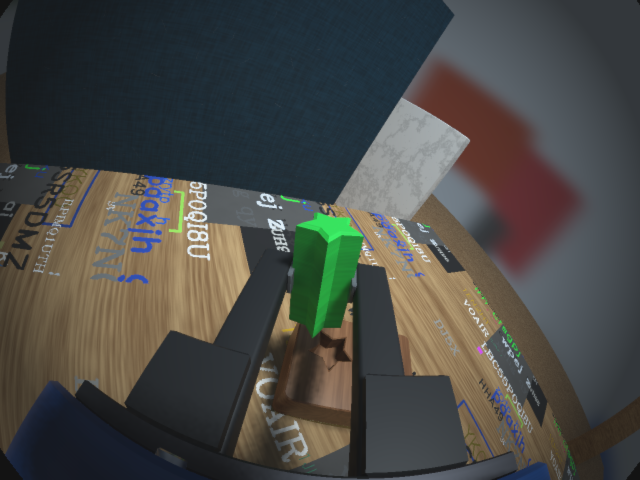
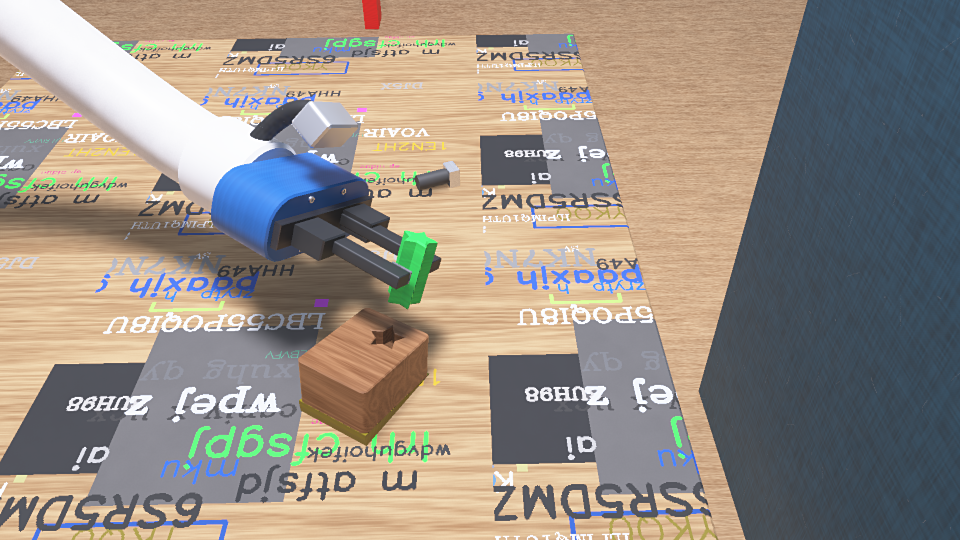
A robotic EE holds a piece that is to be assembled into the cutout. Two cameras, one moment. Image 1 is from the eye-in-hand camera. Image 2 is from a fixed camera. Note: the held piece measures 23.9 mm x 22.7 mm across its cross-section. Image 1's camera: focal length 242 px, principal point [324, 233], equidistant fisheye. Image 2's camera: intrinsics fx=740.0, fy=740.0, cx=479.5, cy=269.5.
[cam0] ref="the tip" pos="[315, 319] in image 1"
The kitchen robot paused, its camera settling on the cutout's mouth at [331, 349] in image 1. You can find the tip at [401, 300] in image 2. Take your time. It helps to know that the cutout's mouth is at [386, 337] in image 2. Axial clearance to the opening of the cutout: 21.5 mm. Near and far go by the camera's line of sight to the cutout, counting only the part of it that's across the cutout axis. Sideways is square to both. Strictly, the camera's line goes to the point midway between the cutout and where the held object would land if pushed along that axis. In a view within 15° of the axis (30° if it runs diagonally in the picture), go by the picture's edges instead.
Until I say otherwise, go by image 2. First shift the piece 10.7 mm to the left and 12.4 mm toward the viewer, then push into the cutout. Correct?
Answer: No. Swing the piece's tail end 13° to the left and 6° toward the viewer, pivoting on its tip. Then make that move, and guide it straight in.
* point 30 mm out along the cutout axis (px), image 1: [354, 321]
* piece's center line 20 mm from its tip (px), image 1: [320, 287]
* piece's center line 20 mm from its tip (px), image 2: [408, 275]
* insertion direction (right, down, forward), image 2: [-0.07, 0.83, 0.55]
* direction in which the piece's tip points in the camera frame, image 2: [-0.28, 0.86, 0.43]
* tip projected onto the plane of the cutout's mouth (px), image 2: [401, 325]
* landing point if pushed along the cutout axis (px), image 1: [303, 340]
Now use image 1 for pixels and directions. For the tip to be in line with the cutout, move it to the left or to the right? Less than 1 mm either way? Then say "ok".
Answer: right
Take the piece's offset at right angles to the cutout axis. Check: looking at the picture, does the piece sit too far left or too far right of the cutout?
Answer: Too far left
